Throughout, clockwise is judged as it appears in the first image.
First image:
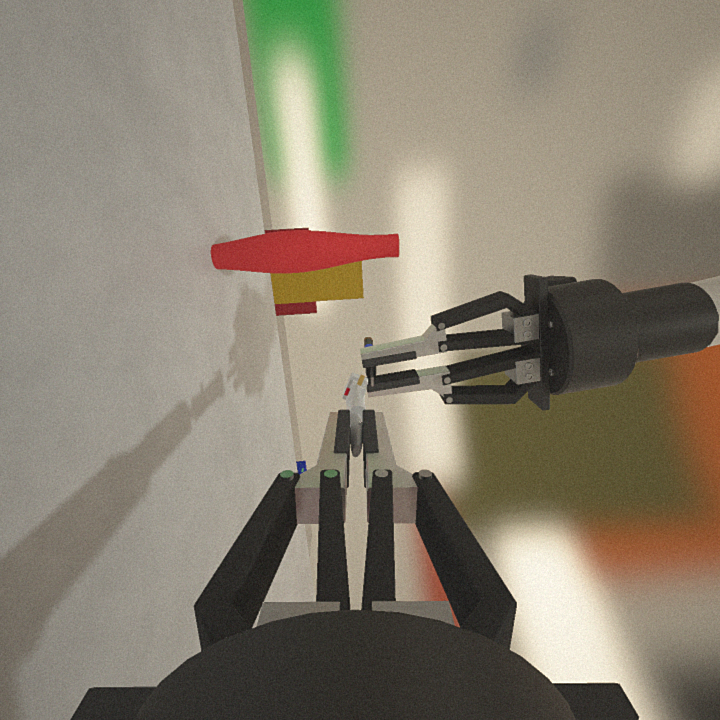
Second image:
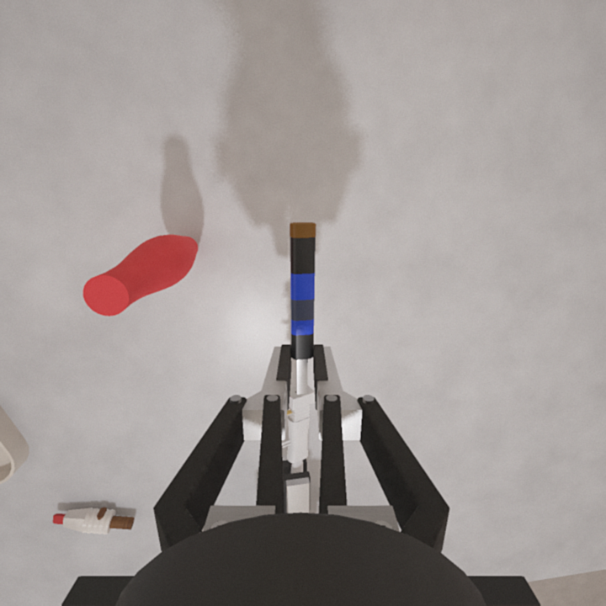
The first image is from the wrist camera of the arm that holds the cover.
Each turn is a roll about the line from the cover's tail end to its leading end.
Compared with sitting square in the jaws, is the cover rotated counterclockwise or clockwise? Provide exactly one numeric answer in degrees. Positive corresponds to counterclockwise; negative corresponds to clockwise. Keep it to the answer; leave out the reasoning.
-22

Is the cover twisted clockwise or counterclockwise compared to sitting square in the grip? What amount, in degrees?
22° clockwise
